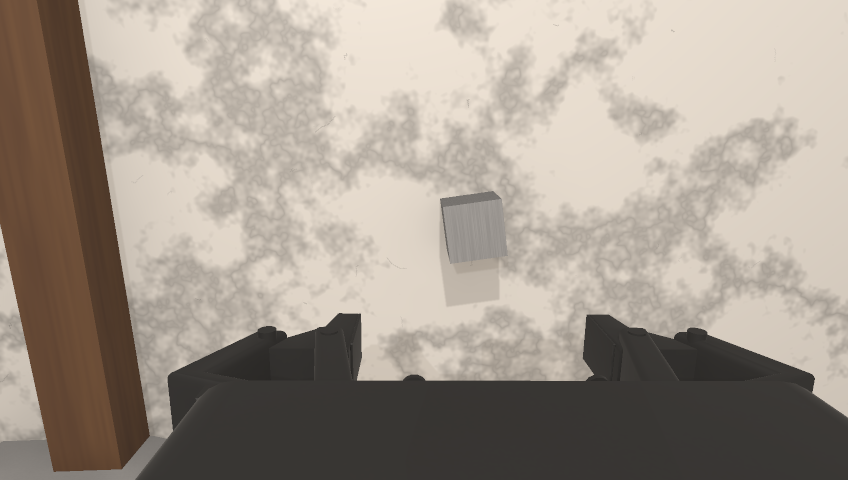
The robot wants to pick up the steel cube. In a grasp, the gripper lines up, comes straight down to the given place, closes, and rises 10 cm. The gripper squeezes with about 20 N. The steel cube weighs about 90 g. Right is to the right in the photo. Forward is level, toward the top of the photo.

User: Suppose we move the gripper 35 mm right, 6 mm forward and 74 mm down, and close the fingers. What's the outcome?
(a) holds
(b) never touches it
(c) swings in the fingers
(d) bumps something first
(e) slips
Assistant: d

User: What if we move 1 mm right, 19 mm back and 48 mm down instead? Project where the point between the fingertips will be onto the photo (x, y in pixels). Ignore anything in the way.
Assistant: [462, 332]

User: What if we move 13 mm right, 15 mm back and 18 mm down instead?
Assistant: [505, 357]
